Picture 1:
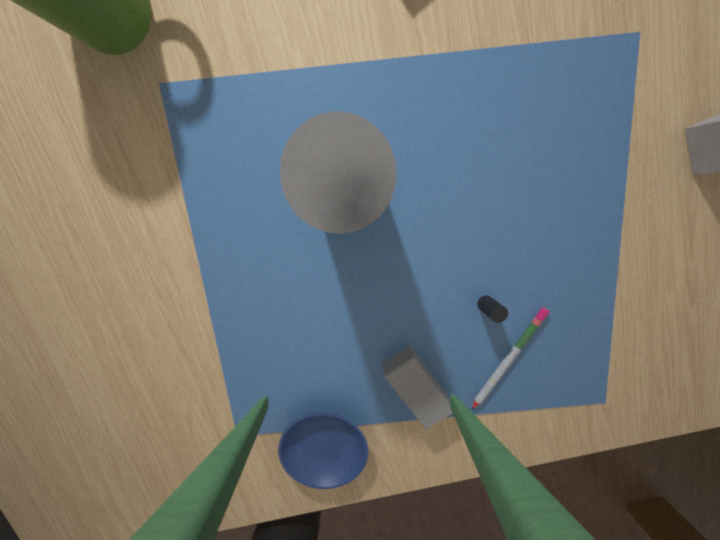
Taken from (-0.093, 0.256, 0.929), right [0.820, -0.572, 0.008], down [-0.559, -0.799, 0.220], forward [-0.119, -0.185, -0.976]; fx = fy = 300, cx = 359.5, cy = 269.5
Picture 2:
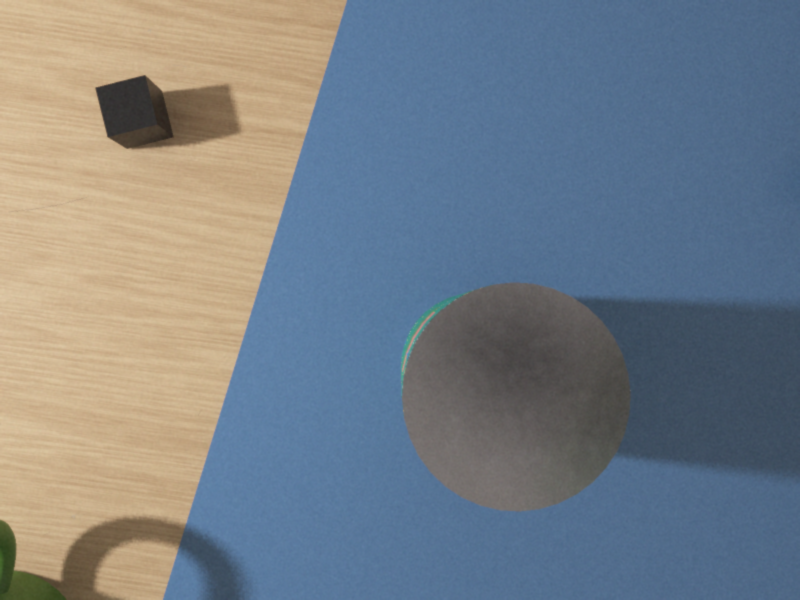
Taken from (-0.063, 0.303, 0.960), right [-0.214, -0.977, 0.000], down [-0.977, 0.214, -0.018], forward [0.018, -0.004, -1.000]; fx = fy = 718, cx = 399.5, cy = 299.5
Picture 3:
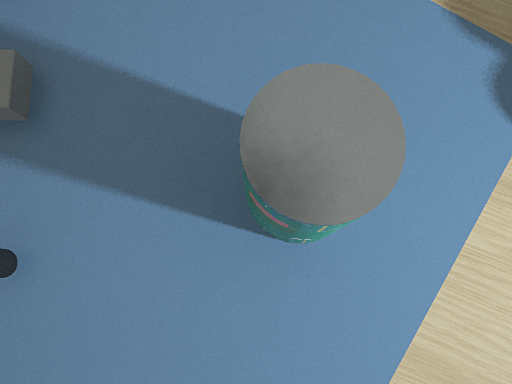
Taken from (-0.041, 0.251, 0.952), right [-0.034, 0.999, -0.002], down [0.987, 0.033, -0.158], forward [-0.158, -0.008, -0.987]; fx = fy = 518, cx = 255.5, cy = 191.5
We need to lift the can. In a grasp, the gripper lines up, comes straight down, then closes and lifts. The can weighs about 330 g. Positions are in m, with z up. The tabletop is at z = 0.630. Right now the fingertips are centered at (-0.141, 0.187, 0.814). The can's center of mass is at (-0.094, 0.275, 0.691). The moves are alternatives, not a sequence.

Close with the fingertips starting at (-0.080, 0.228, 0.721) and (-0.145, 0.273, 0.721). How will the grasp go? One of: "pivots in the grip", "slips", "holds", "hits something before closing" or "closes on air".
slips

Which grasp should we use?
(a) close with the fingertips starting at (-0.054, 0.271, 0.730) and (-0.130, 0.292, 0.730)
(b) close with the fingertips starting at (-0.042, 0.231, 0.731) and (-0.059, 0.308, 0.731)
(a)

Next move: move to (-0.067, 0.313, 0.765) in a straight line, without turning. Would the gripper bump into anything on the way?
No.

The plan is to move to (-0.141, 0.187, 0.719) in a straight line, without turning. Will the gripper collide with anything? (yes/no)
no

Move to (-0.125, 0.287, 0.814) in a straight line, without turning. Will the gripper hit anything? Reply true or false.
false
